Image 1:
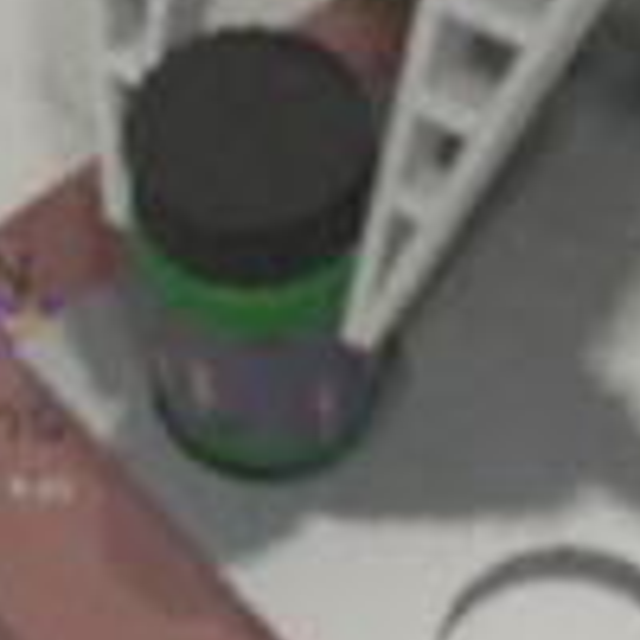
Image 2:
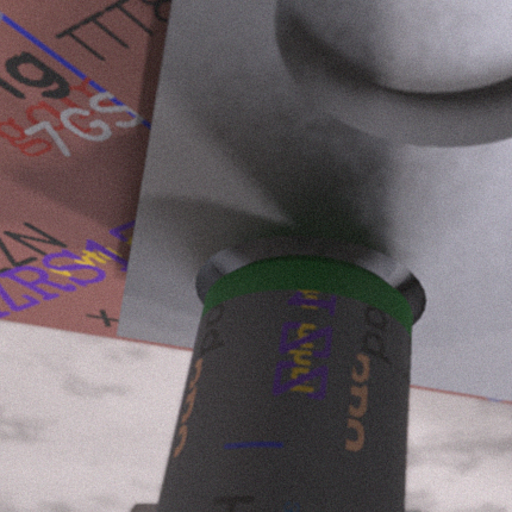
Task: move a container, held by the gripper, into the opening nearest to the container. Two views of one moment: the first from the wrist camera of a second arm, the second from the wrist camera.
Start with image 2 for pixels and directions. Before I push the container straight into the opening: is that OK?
Yes. It's lined up and straight, so guide it straight in.
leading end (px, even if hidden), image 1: (275, 372)
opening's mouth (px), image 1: (277, 371)
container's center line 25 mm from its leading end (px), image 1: (263, 263)
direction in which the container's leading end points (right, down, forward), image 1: [-0.03, 0.53, 0.85]
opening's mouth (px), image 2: (312, 298)
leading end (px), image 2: (311, 301)
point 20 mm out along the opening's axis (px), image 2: (291, 451)
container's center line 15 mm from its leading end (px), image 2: (296, 411)
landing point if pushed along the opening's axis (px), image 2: (311, 299)
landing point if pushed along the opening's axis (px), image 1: (275, 373)
